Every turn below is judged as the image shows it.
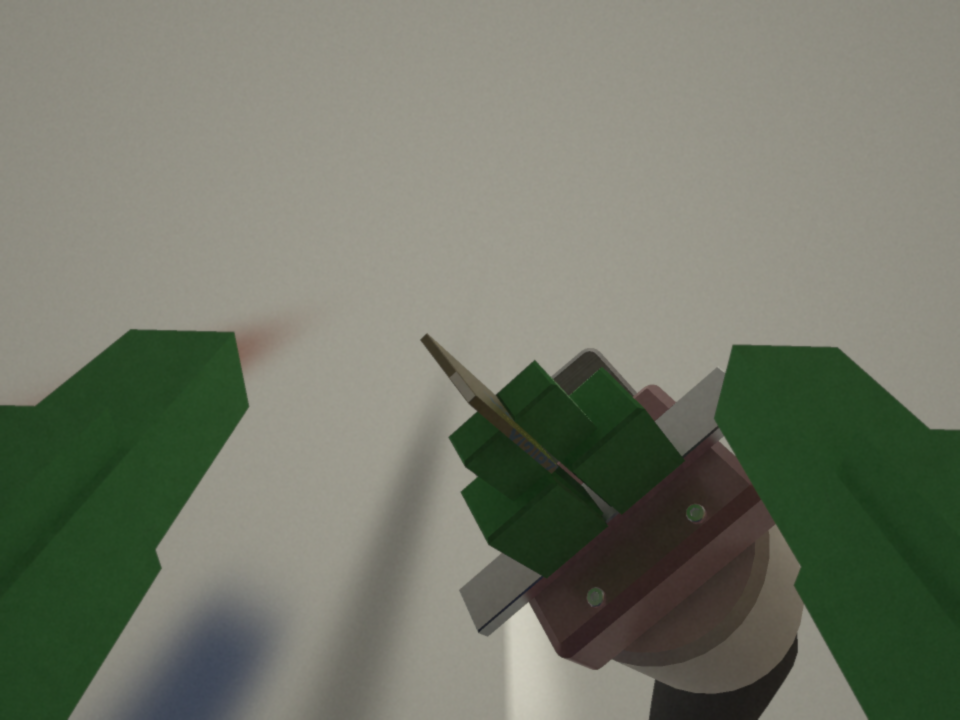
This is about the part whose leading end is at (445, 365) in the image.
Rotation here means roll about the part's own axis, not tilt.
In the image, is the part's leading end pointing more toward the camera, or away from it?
Toward
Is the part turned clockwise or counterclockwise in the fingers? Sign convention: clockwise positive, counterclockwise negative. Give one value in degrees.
-3.0
